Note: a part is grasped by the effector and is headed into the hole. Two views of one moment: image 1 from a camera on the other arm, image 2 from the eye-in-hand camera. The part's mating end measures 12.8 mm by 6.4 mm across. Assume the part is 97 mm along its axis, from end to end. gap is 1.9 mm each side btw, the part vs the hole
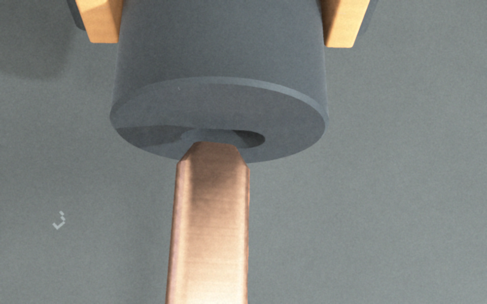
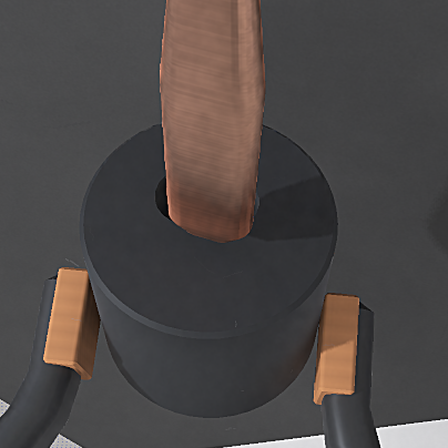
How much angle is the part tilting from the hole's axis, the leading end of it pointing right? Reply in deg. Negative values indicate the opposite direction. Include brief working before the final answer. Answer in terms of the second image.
Leading end at [210, 228]
30 mm back along its center line: [211, 110]
If it were straight, that would be at [207, 108]
The difference has a component of 4.3 px right
At about 8.12 px/mm, that's 4.3 / 8.12 = 0.5 mm
Its back end leans asin(0.5 / 30) = 1° that way, so its leading end points left
=> -1
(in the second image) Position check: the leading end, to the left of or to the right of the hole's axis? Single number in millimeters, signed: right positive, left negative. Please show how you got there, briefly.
Leading end at [210, 228], hole at [206, 198]
Gap along the axis ≈ 4.4 mm
Pushed straight in, it lands at [210, 242]
Its miss has a component of 2.8 px right
Scale that way ≈ 6.36 px/mm
Offset = 2.8 / 6.36 = 0.4 mm
=> 0.4
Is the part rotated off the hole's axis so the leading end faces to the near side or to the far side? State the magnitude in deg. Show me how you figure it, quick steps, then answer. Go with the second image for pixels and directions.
If it were straight, the part would be seen about 30° from end-on
It's seen about 29° from end-on
Its back end leans 30 - 29 = 1° to the near side, so its leading end points to the far side
=> Far side, 1 deg
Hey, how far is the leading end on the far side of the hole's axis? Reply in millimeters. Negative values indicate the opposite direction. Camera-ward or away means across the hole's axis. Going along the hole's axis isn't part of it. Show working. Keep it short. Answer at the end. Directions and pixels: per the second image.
The second image: leading end at [210, 228], hole at [206, 198]
The first image: leading end at [214, 146], hole at [223, 139]
Let g be the gap along the axis, d the offset away from the second image's camera, and s the offset to the right in the second image
s ≈ 0.4 mm
In the second image it looks -4.5 mm out along the axis: 0.52 g + 0.85 d = -4.5
In the first image it looks 1.3 mm out along the axis: 0.93 g + 0.35 d + 0.05 s = 1.3
Solving: g = 4.4 mm, d = -8.0 mm
=> -8.0
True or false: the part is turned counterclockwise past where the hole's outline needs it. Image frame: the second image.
False
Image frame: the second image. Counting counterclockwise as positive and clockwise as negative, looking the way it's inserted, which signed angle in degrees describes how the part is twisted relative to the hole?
-8°
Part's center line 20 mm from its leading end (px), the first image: [208, 262]
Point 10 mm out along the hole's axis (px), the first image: [222, 188]
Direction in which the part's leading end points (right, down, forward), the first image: [0.03, -0.94, 0.35]
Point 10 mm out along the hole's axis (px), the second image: [205, 163]
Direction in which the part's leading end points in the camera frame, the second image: [-0.01, 0.52, 0.85]
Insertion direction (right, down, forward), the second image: [0.01, 0.53, 0.85]
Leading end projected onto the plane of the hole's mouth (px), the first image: [215, 123]
